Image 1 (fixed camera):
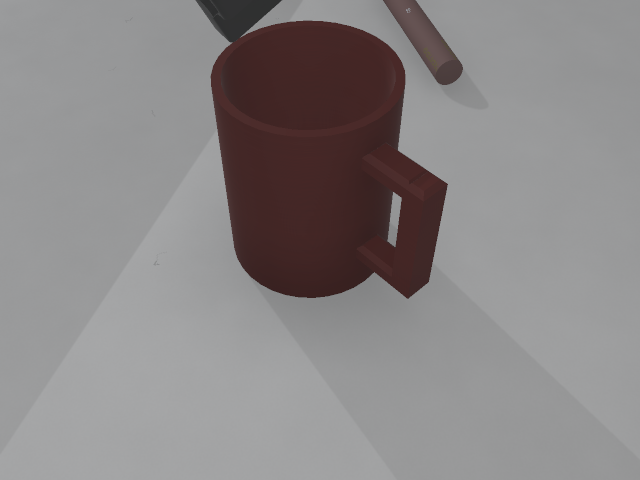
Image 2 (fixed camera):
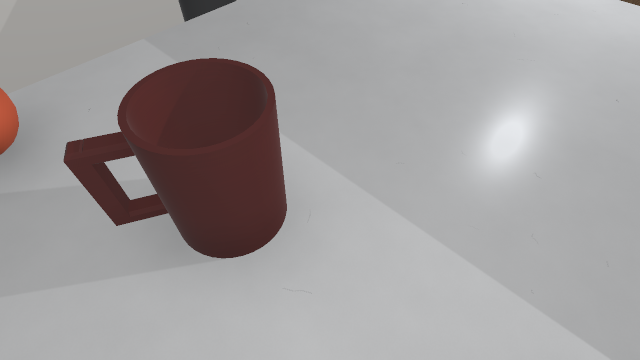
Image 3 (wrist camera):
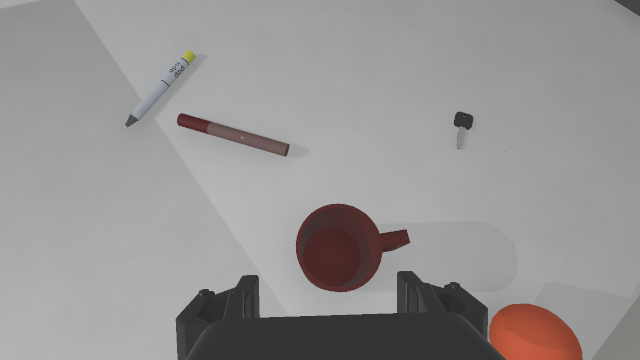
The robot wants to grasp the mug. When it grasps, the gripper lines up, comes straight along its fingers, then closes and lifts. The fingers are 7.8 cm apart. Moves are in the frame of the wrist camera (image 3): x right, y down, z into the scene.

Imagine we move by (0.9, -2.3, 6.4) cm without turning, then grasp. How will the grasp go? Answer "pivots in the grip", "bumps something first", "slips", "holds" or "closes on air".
holds

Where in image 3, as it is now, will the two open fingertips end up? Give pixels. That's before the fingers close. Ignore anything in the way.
(288, 233) and (386, 231)

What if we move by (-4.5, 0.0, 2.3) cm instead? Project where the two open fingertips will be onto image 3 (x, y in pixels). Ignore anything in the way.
(196, 281) and (317, 278)

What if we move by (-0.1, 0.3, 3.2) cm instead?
(268, 281) and (383, 278)
